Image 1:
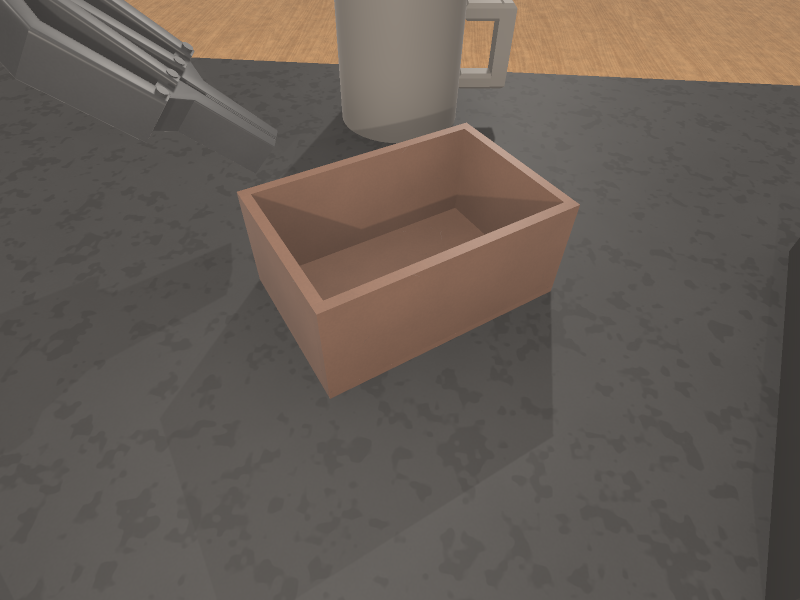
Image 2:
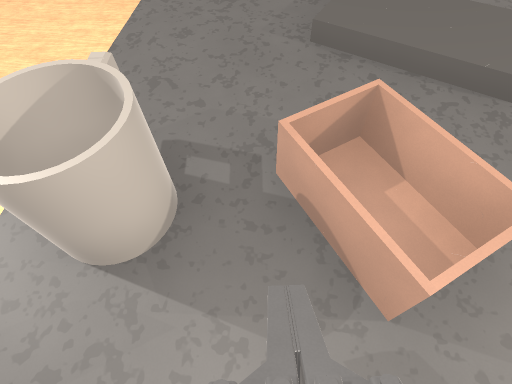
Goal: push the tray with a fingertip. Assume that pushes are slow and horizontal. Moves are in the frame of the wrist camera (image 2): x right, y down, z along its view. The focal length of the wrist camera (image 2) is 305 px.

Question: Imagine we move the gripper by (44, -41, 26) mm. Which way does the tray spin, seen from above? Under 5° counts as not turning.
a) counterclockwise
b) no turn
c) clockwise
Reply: b

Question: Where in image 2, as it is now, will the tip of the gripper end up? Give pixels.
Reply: (372, 201)

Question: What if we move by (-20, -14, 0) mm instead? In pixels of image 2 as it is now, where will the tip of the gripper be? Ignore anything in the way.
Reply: (236, 269)
